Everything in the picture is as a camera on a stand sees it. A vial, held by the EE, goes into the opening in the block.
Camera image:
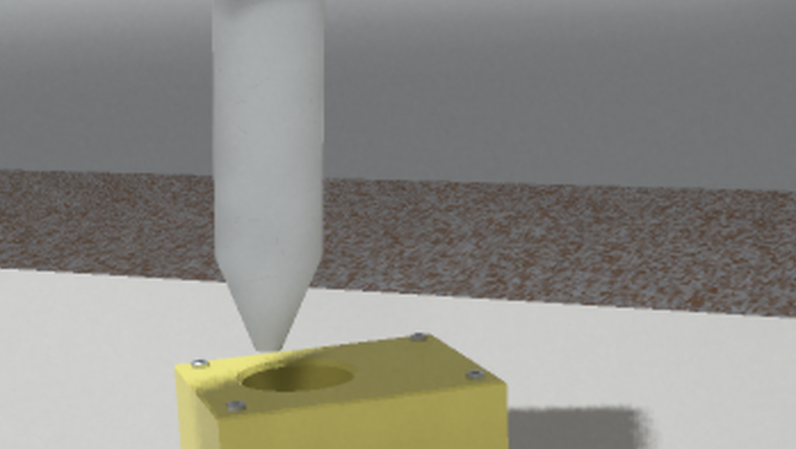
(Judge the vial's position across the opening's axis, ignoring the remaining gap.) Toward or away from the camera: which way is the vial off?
Toward the camera
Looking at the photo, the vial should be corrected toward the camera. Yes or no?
No
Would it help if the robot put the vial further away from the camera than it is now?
Yes
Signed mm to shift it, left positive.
-6 mm
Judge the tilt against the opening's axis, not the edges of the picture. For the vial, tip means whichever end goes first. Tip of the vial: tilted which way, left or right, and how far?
4° to the left
